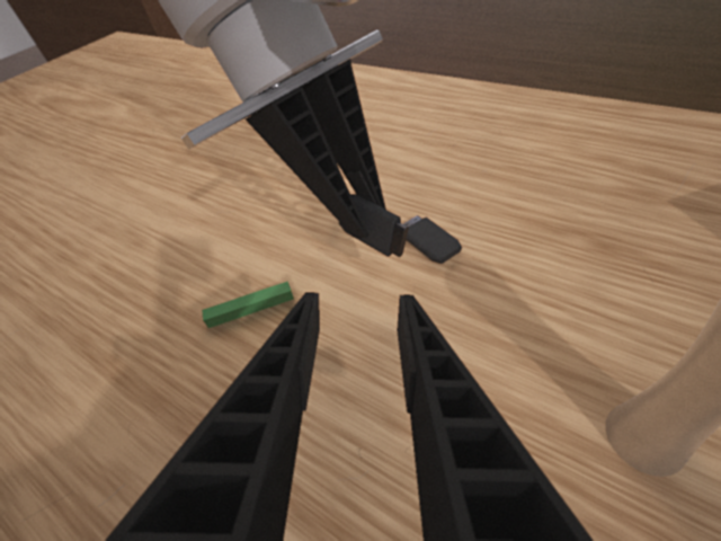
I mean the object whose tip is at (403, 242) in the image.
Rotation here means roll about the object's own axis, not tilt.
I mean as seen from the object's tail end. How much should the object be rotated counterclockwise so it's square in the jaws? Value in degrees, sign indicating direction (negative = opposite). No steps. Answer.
-19

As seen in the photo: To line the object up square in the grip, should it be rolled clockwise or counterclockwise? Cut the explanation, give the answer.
counterclockwise

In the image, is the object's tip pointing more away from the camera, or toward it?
toward
